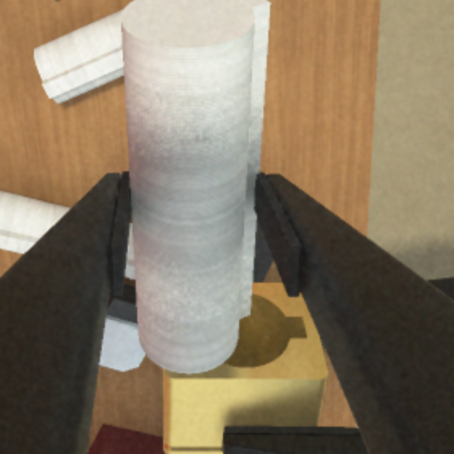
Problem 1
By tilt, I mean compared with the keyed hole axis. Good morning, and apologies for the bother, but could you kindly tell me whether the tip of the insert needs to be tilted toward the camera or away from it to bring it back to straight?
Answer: Toward

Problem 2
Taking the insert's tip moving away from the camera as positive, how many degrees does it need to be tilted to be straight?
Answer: -2°

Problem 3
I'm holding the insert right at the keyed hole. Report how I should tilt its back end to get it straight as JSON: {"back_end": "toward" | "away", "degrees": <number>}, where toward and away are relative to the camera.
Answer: {"back_end": "away", "degrees": 2}

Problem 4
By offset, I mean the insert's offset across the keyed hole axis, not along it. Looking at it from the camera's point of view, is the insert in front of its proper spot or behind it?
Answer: front

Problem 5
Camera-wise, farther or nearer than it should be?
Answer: Nearer

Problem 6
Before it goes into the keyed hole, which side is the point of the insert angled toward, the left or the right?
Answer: It's angled toward the right.

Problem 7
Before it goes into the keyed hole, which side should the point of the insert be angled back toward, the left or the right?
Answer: It should be angled back toward the left.

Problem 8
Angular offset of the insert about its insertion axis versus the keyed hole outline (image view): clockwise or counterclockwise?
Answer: counterclockwise

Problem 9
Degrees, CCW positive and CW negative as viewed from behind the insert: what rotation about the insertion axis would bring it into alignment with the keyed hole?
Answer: -29°

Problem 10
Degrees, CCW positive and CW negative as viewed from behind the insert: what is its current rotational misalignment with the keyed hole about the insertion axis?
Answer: 29°

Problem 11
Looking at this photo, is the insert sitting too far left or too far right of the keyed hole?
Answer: It's sitting too far left.
